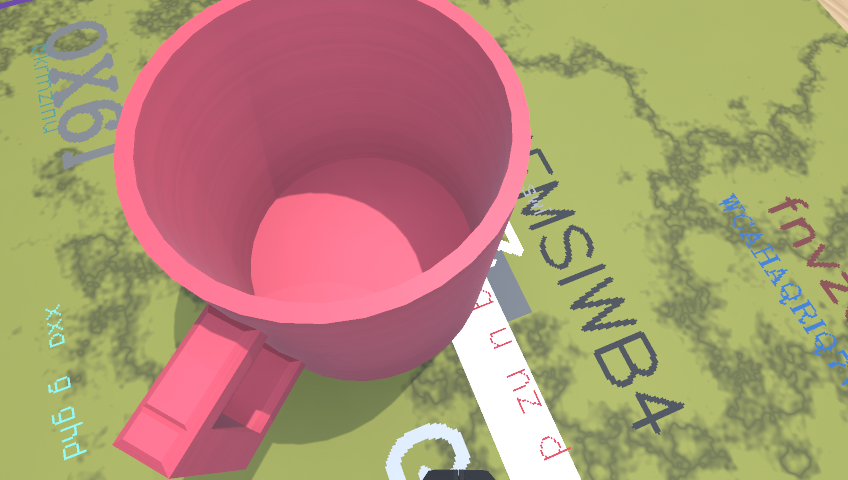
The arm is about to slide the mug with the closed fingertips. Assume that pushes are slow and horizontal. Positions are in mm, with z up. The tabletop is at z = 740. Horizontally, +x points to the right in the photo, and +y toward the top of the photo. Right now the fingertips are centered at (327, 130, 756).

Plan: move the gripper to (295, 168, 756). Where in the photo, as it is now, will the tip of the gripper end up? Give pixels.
(339, 323)

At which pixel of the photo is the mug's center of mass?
(341, 235)

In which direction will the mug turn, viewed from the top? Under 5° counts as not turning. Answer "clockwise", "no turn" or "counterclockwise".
clockwise
